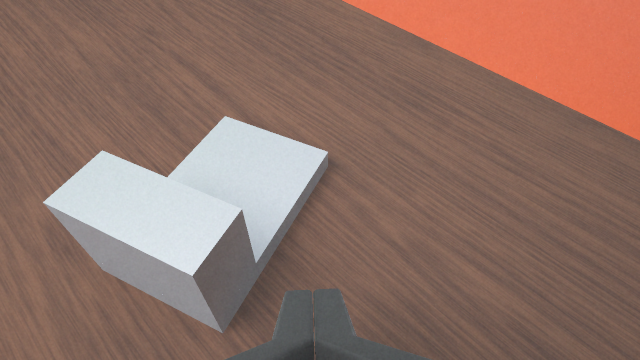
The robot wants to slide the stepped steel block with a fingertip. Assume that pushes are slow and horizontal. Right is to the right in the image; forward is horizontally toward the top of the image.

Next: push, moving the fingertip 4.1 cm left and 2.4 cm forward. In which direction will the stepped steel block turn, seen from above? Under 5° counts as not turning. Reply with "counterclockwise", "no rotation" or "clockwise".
clockwise

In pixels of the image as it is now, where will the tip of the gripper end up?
(188, 252)

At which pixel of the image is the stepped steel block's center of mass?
(196, 219)

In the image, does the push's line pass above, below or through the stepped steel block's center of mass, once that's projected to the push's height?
Below it
